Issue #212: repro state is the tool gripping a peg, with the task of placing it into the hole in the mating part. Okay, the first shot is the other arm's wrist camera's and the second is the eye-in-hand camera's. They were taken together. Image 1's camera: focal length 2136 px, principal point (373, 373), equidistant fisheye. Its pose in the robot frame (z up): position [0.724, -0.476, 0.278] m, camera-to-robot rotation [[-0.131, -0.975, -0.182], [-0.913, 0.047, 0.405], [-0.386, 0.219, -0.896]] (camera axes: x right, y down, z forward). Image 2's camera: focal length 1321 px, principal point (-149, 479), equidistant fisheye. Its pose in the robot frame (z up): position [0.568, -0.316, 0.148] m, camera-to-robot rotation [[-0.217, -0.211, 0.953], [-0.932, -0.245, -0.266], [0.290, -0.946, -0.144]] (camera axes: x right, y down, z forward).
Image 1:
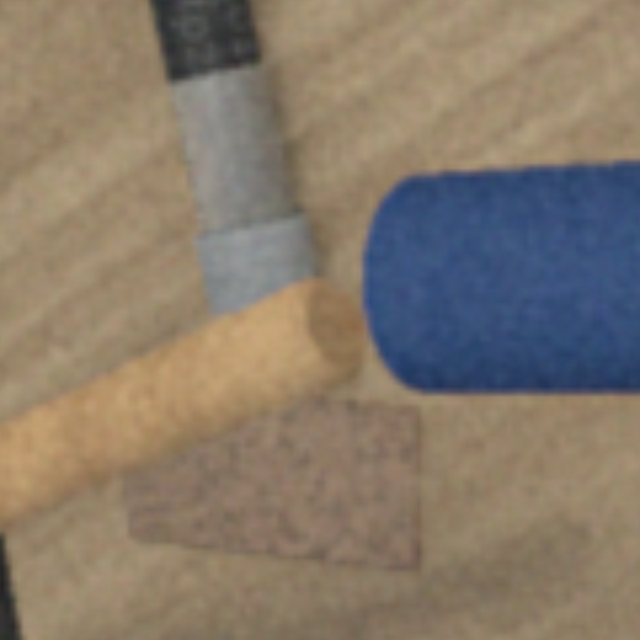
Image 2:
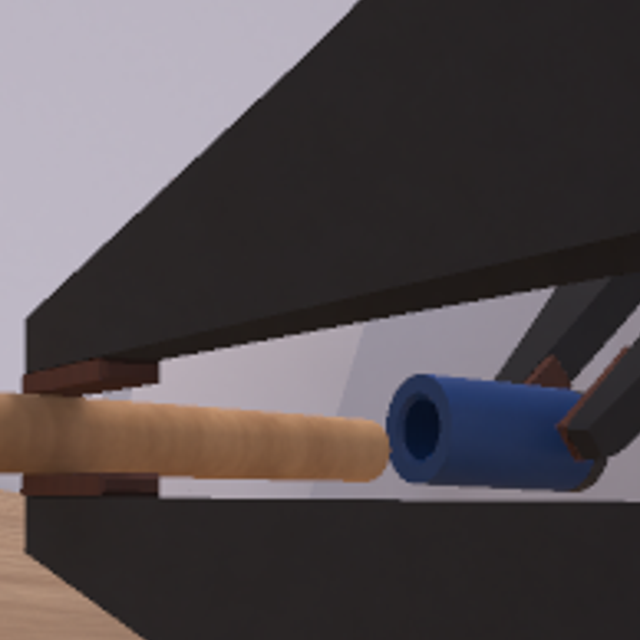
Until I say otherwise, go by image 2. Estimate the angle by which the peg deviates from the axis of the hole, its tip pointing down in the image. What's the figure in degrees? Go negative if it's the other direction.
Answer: 0

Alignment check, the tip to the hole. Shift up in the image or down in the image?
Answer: Up

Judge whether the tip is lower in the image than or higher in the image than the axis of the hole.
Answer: Lower

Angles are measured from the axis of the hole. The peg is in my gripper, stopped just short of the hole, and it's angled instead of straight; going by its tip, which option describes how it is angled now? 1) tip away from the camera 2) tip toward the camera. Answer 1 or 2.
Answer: 1

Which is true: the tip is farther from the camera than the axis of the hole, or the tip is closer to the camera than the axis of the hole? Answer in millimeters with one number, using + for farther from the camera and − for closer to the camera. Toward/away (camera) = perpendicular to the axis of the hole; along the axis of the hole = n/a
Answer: -3

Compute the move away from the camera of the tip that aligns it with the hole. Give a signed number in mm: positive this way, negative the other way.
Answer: 3
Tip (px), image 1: (336, 326)
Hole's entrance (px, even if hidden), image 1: (426, 283)
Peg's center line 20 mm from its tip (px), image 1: (136, 417)
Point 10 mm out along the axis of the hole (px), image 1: (303, 287)
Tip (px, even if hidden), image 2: (368, 450)
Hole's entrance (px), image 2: (417, 428)
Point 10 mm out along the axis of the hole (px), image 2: (355, 424)
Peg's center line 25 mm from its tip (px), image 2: (236, 444)
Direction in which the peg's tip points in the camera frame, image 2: [0.85, 0.01, 0.53]
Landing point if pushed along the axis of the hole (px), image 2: (429, 454)
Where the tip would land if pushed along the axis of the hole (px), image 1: (455, 324)
